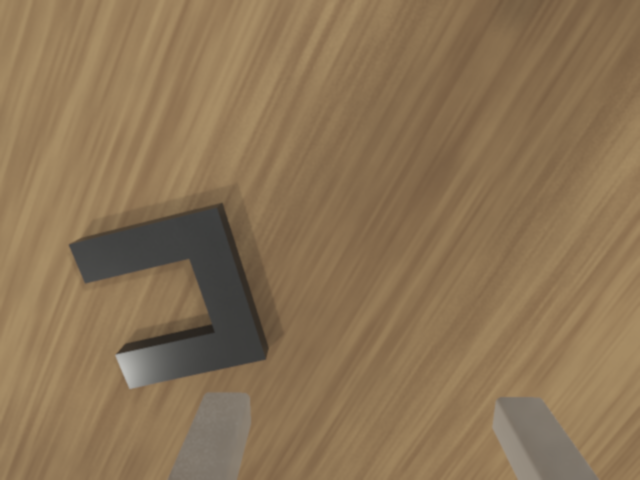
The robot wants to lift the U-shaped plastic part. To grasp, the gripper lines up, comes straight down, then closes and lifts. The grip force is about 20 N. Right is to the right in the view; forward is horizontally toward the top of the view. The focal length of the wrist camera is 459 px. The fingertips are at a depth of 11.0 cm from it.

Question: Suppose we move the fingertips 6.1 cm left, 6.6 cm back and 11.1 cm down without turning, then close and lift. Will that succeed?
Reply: No
